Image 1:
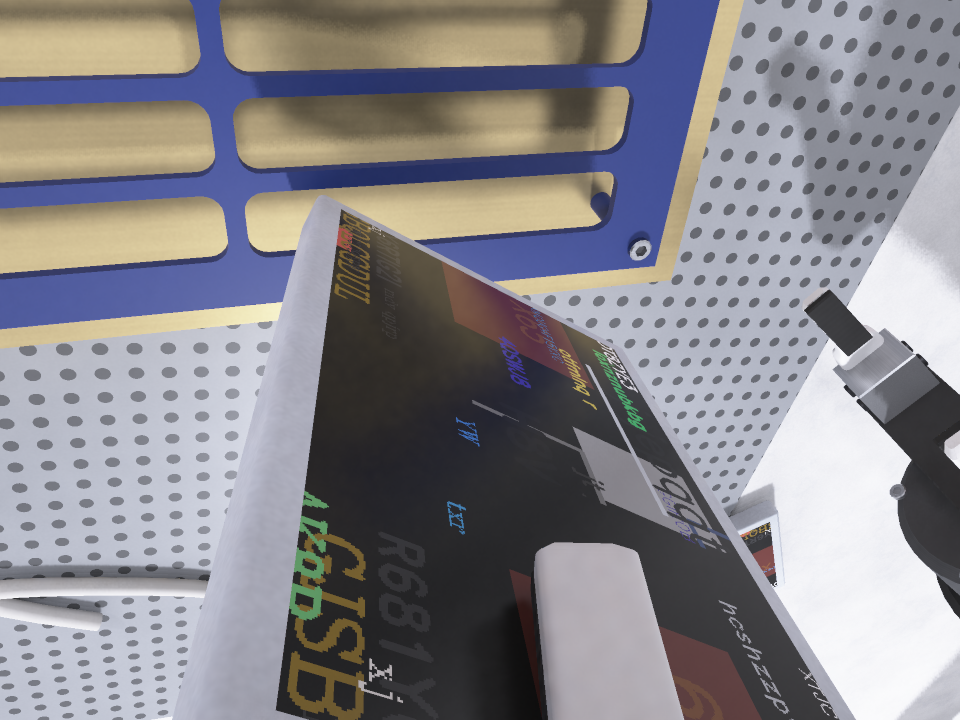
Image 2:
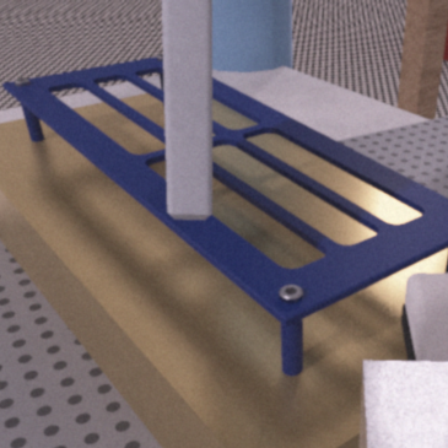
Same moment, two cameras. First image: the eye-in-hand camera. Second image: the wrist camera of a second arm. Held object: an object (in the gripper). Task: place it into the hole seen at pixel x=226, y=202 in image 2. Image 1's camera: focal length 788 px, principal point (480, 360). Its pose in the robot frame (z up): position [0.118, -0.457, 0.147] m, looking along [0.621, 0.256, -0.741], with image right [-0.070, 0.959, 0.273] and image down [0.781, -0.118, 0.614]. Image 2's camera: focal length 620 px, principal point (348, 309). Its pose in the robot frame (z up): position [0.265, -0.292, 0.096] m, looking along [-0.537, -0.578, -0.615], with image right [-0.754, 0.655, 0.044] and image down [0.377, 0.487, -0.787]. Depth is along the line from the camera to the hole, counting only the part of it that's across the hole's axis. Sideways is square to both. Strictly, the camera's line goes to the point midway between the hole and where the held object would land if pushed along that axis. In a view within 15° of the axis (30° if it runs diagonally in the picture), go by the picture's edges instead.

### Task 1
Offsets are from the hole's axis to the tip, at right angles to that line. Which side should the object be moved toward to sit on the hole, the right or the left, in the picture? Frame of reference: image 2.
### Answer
right
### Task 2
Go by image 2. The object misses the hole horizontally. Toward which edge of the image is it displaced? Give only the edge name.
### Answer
left
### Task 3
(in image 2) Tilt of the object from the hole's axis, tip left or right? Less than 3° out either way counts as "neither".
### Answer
Left
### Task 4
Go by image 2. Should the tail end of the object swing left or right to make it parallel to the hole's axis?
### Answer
Left
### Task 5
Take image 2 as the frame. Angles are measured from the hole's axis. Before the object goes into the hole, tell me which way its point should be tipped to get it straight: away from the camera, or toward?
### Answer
Away
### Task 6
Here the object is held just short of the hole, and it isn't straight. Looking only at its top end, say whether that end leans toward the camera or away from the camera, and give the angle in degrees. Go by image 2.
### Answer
Away from the camera, 14°
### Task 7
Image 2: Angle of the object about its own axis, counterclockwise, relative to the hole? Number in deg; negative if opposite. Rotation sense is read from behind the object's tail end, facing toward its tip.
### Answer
-29
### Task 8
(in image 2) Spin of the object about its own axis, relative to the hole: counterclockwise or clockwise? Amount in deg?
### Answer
29° clockwise
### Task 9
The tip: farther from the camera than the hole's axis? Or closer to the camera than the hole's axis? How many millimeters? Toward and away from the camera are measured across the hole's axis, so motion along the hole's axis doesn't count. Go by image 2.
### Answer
9.0 mm closer
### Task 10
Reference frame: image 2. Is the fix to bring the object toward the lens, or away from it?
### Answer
Away from the lens, 9.0 mm.
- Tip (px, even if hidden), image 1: (472, 292)
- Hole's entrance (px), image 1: (442, 213)
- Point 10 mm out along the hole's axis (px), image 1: (455, 239)
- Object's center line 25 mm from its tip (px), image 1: (488, 349)
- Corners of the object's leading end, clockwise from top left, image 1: (324, 200), (615, 349), (599, 372), (310, 227)
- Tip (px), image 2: (190, 183)
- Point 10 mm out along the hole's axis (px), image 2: (223, 167)
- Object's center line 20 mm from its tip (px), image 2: (189, 96)
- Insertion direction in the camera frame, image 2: [-0.04, 0.79, 0.61]
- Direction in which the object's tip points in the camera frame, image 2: [-0.09, 0.92, 0.39]
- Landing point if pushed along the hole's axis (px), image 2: (195, 221)
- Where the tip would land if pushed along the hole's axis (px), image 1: (458, 264)
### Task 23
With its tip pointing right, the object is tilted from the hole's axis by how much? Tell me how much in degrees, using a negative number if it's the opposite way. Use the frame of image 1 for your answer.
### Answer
+4
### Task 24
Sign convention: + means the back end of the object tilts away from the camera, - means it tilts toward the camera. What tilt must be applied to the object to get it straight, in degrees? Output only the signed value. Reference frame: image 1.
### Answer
+15
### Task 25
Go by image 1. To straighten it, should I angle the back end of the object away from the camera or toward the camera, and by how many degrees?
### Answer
Away from the camera, 15 degrees
